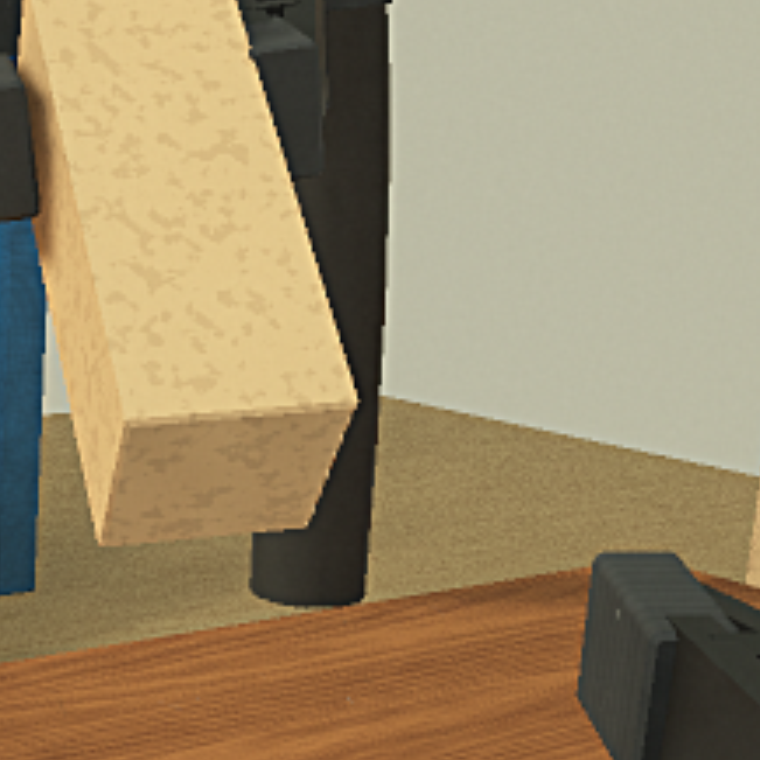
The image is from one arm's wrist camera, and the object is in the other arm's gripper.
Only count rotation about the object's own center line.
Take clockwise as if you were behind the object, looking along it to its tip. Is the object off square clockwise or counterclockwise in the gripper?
counterclockwise

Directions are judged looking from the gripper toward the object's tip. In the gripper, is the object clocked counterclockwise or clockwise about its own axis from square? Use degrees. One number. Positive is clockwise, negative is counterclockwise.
-7

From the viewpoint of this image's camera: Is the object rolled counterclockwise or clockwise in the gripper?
clockwise

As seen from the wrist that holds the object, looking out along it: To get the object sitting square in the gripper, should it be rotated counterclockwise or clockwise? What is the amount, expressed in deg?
clockwise, 7 degrees
